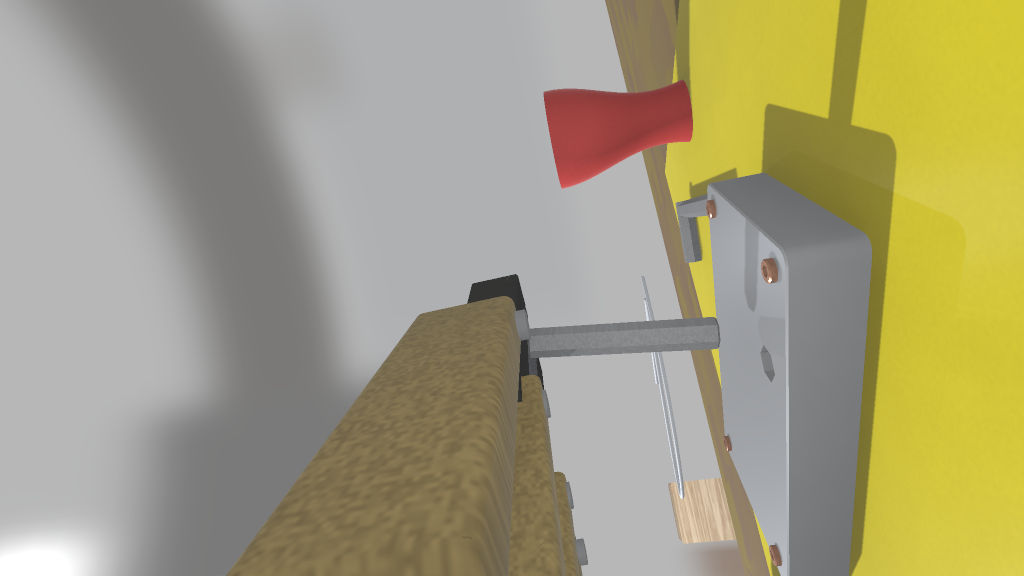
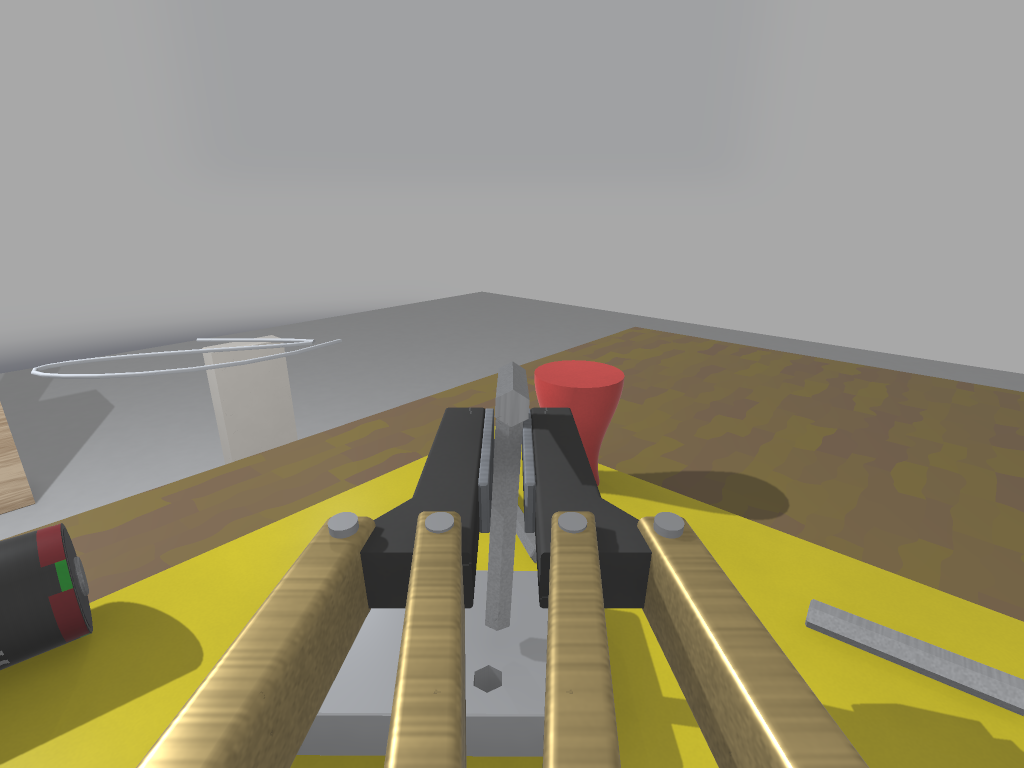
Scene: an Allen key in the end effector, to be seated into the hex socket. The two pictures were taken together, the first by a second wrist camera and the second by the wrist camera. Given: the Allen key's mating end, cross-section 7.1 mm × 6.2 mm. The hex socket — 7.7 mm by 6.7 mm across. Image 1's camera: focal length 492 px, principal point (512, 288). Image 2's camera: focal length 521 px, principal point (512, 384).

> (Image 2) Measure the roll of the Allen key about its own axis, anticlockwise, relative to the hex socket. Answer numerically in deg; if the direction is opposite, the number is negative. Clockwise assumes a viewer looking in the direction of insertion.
0
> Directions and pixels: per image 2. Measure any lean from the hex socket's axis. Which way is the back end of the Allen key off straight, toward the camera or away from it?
Away from the camera, by 5°.
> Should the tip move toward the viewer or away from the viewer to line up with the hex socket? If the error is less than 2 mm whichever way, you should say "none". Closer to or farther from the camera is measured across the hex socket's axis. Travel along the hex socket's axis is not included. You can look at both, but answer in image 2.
toward
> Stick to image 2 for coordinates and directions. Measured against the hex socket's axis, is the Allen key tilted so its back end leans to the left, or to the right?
right
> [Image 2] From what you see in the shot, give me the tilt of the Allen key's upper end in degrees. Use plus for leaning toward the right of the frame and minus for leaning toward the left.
4°
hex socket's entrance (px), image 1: (767, 363)
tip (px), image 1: (717, 332)
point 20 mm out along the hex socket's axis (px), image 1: (665, 377)
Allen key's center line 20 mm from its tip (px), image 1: (625, 337)
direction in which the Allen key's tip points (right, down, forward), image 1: [0.97, -0.08, -0.23]
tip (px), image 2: (497, 622)
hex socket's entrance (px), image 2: (487, 678)
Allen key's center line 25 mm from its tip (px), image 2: (502, 533)
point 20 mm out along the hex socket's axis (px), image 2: (486, 611)
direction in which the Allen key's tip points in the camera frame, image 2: [-0.06, 0.97, 0.24]
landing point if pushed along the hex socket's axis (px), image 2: (497, 642)
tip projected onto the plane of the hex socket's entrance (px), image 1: (748, 328)
